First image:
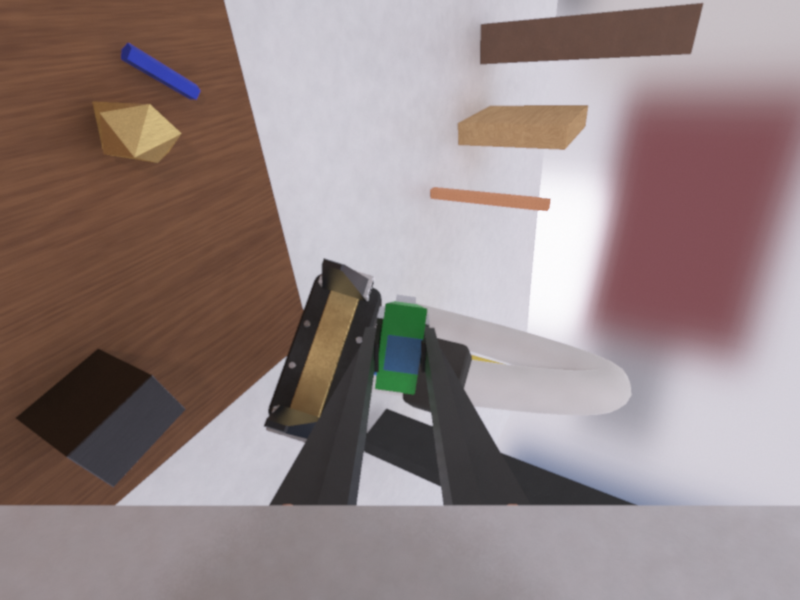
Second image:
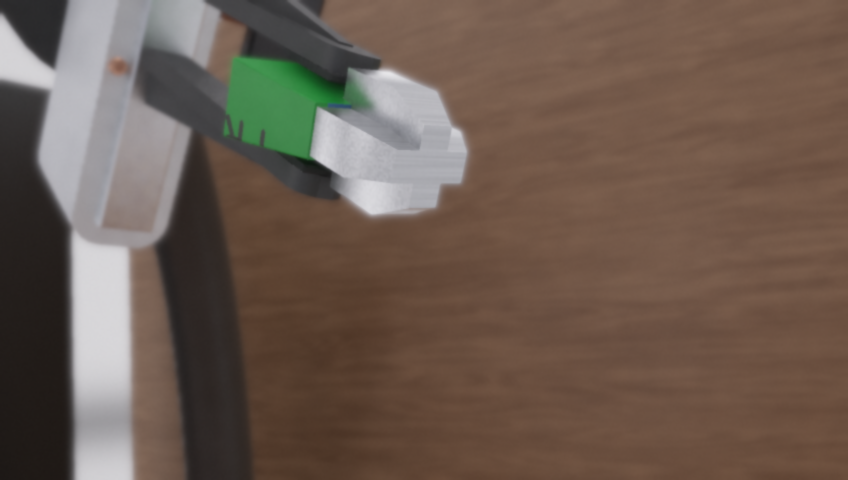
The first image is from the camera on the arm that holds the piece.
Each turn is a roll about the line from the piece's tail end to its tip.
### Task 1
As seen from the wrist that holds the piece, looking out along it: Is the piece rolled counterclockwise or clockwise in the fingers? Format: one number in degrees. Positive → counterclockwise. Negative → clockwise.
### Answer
-7
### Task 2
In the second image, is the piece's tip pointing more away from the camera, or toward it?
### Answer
toward
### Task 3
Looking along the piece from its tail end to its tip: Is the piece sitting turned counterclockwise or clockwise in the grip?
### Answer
clockwise
